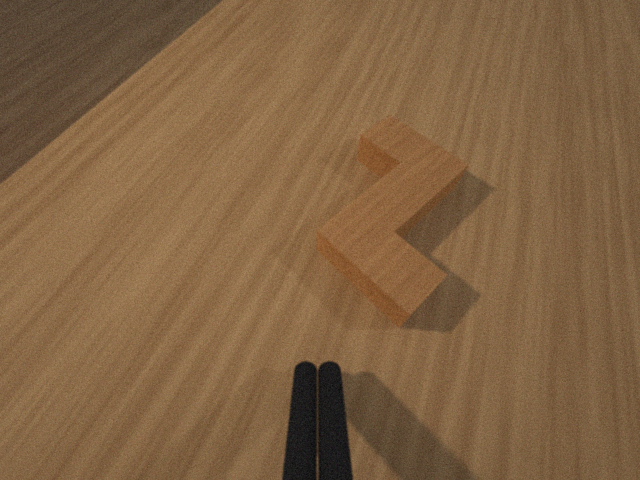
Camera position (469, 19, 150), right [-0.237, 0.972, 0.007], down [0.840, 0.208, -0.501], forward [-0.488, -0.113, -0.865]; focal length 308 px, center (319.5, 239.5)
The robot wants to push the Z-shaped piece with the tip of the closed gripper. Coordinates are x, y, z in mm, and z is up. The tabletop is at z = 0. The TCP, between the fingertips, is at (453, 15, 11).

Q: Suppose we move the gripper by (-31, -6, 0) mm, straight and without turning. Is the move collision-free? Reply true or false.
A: true

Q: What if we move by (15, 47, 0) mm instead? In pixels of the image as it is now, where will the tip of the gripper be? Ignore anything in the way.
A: (430, 446)
